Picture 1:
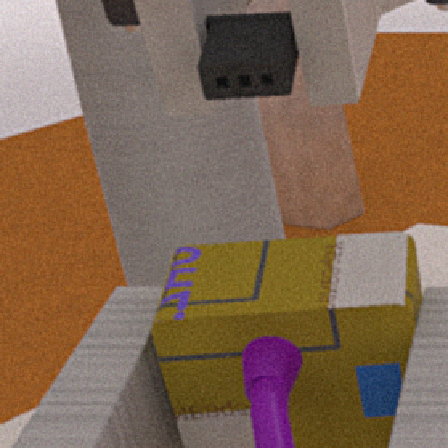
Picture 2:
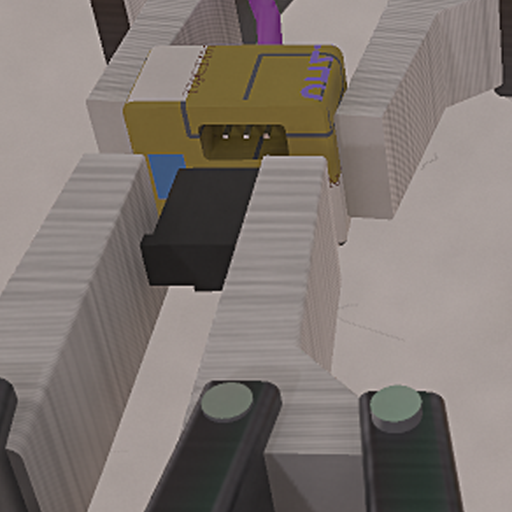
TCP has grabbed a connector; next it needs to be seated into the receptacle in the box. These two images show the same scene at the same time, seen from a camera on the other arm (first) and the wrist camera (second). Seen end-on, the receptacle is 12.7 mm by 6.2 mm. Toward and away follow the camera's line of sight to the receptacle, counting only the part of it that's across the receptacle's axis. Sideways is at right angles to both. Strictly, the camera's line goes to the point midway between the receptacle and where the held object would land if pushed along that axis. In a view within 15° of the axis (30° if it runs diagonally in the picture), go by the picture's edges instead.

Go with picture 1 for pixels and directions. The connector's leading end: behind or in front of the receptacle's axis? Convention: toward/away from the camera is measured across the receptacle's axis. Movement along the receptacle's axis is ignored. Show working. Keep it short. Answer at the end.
Picture 1: leading end at x=244, y=81, receptacle at x=286, y=281
Picture 2: leading end at x=230, y=184, receptacle at x=244, y=142
Let g be the gap along the axis, d the offset away from picture 1's camera, and s the offset to the right in picture 1
s ≈ -10.6 mm
In picture 1 it looks 26.4 mm out along the axis: 0.58 g - 0.81 d - 0.04 s = 26.4
In picture 2 it looks 5.4 mm out along the axis: 0.6 g + 0.57 d + 0.56 s = 5.4
Solving: g = 29.4 mm, d = -11.0 mm
=> In front
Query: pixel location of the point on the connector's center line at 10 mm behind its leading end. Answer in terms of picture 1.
x=252, y=49
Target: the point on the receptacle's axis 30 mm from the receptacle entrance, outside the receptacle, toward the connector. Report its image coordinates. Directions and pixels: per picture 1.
x=306, y=163
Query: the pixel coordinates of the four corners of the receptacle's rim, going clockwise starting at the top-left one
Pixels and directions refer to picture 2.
x=196, y=124, x=284, y=124, x=290, y=159, x=204, y=160
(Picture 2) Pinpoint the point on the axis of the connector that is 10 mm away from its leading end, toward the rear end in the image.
x=213, y=234
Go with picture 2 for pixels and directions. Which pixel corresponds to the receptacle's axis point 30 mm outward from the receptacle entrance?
x=199, y=274
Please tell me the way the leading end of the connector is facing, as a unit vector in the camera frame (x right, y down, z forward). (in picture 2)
[0.02, -0.63, 0.78]
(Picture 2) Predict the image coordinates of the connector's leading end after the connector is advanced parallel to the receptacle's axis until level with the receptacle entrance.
x=271, y=59
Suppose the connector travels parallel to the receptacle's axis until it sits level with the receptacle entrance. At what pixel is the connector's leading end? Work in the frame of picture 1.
x=214, y=190
